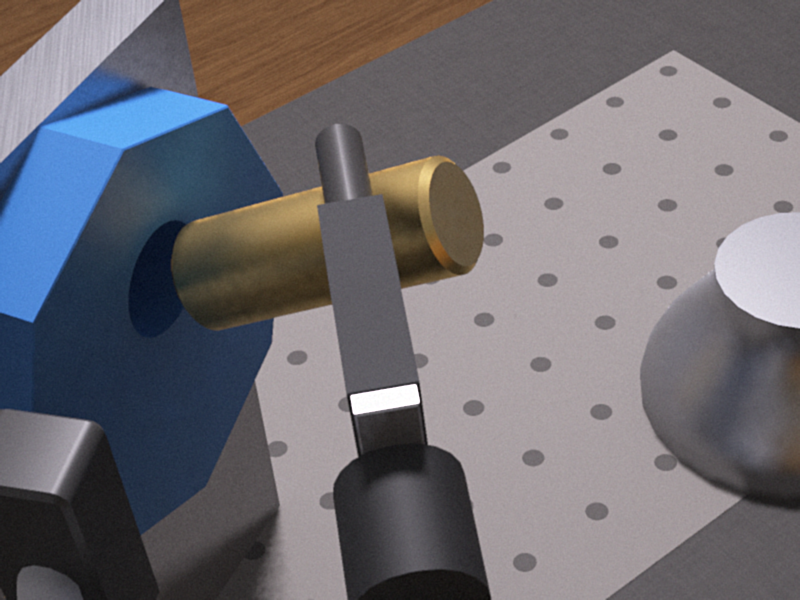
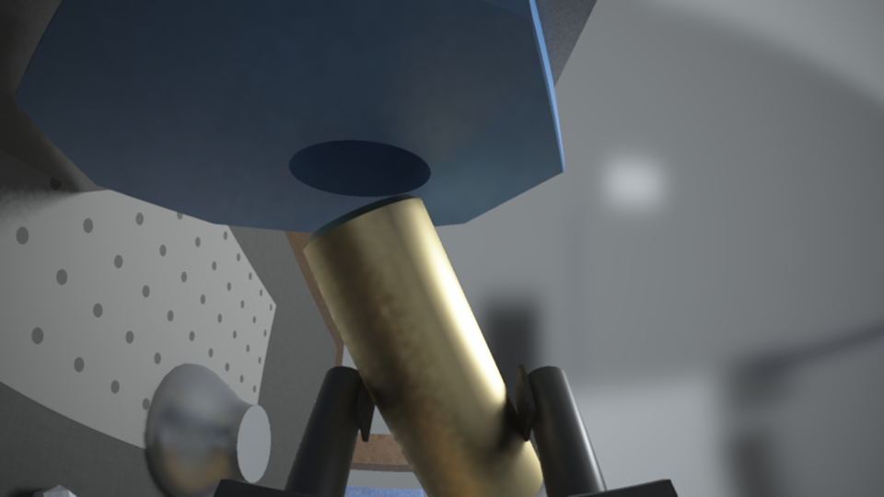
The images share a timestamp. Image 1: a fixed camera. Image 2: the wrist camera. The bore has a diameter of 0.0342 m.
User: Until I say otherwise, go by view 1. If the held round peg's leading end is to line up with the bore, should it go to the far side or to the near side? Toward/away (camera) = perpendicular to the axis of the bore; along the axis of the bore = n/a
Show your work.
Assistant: View 1: leading end at [203, 276], bore at [163, 279]
View 2: leading end at [359, 218], bore at [359, 173]
Let g be the gap along the axis, d the offset away from view 1's camera, and s the offset downward in view 1
s ≈ -3.8 mm
In view 1 it looks 10.3 mm out along the axis: 0.87 g + 0.5 d = 10.3
In view 2 it looks 0.8 mm across the axis (right is positive): -0.61 d - 0.79 s = 0.8
Solving: g = 9.8 mm, d = 3.6 mm
Answer: near side
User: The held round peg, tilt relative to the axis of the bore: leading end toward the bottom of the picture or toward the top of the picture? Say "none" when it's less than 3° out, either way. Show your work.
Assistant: Leading end at [203, 276]
50 mm back along its center line: [349, 240]
If it were straight, that would be at [360, 322]
The difference has a component of 75.7 px toward the top of the picture
At about 3.73 px/mm, that's 75.7 / 3.73 = 20.3 mm
Its back end leans asin(20.3 / 50) = 24° that way, so its leading end points toward the bottom of the picture
Answer: down
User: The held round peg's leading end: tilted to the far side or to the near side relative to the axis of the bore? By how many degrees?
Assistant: 13° to the far side
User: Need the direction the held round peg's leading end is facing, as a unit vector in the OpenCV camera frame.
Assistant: [-0.84, 0.19, 0.51]
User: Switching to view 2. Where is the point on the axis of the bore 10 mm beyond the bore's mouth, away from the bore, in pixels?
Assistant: [356, 213]
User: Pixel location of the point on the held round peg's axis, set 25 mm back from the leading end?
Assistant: [401, 312]
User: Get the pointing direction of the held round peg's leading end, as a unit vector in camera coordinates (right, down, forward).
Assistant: [-0.41, -0.91, 0.00]
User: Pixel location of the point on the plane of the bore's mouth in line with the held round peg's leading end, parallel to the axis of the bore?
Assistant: [361, 181]
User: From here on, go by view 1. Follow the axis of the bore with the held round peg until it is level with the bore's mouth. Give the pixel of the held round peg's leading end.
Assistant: [173, 268]
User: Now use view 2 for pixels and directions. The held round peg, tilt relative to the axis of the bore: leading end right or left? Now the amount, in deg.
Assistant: 26° left
